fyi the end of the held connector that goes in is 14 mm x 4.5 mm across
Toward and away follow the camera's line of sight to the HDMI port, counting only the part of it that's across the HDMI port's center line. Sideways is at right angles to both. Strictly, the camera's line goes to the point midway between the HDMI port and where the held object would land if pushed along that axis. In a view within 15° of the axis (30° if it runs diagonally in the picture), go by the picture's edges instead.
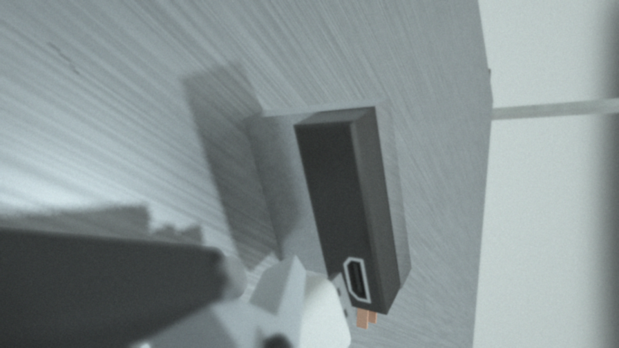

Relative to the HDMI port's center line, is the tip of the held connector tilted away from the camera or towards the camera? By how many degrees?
11.9° away
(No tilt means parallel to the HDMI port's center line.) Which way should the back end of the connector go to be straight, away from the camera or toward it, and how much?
Away from the camera, 11.9 degrees.
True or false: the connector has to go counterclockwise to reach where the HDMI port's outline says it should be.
False.
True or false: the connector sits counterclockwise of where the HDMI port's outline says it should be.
True.
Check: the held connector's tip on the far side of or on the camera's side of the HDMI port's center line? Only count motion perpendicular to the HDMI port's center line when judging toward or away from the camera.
camera's side
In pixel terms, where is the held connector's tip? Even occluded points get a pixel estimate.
[341, 295]
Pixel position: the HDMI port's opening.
[356, 279]
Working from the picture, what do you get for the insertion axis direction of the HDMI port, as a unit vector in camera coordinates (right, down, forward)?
[0.51, -0.39, 0.76]
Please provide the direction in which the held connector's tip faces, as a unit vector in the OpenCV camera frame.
[0.50, -0.19, 0.84]
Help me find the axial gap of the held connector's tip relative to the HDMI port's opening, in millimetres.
12.0
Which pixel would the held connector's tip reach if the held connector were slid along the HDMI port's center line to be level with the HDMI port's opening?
[358, 270]
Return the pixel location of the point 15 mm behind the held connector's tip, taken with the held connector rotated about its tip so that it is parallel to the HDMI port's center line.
[315, 334]
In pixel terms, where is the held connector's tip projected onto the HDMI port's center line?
[339, 305]
